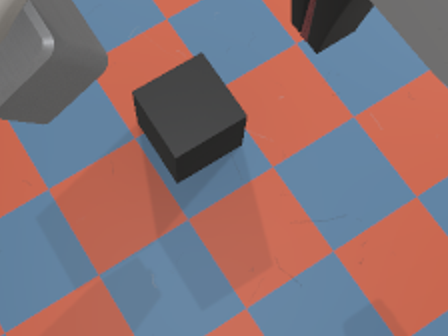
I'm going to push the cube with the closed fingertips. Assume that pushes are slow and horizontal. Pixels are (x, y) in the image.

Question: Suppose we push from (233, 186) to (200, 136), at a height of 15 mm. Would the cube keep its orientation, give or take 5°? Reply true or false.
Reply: true
